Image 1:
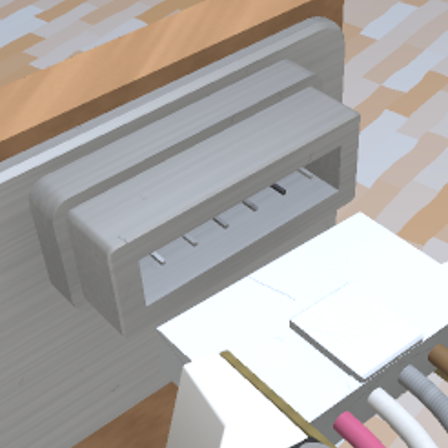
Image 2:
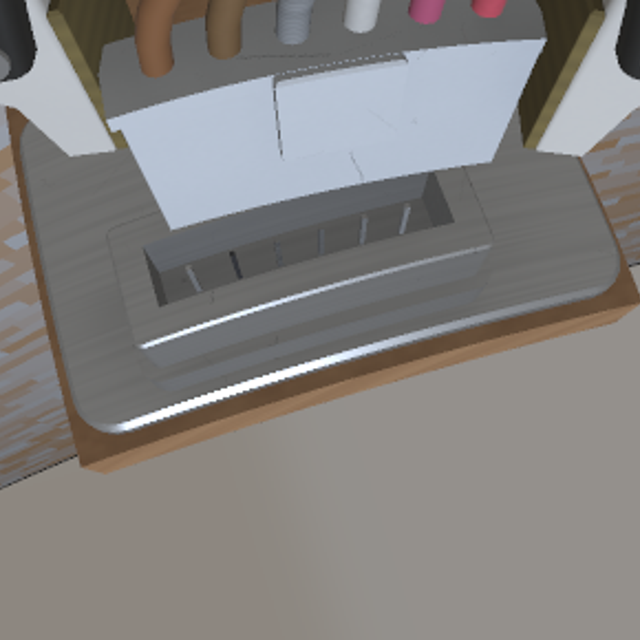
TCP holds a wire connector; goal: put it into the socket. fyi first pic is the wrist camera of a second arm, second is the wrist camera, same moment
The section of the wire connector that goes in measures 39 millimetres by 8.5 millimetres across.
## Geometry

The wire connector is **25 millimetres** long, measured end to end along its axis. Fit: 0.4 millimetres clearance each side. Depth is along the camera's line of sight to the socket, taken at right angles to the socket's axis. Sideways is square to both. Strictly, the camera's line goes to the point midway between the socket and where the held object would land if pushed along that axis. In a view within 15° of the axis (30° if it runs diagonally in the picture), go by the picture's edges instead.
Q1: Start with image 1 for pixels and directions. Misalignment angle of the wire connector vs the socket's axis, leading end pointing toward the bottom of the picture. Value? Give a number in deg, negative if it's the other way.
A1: 0
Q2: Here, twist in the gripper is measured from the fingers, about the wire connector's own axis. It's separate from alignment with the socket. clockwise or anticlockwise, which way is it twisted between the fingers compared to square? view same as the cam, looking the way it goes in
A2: anticlockwise
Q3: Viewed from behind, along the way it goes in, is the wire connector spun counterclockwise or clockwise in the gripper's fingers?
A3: counterclockwise
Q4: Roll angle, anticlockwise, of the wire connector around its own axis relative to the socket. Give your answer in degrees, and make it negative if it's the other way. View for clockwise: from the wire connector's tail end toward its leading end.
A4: -3
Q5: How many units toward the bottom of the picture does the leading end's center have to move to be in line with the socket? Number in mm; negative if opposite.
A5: -6.1
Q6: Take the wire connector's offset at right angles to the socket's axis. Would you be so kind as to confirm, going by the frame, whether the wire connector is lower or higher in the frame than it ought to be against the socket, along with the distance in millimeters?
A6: Lower, 6.1 mm
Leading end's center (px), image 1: (264, 285)
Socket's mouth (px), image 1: (247, 222)
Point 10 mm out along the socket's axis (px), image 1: (292, 255)
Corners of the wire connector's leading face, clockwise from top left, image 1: (155, 326), (358, 210), (353, 252), (159, 369)
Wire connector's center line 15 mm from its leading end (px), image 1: (336, 342)
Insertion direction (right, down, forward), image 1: [-0.64, -0.51, 0.57]
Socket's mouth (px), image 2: (298, 229)
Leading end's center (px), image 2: (325, 161)
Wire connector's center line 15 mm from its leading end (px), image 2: (325, 89)
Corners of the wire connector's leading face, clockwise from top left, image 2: (159, 172), (468, 108), (490, 162), (171, 231)
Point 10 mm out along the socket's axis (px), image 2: (295, 193)
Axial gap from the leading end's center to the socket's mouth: 9.1 mm
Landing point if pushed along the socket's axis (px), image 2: (325, 195)
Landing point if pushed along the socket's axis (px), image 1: (224, 255)
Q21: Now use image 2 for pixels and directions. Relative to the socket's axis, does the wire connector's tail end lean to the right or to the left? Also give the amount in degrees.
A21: 0 degrees
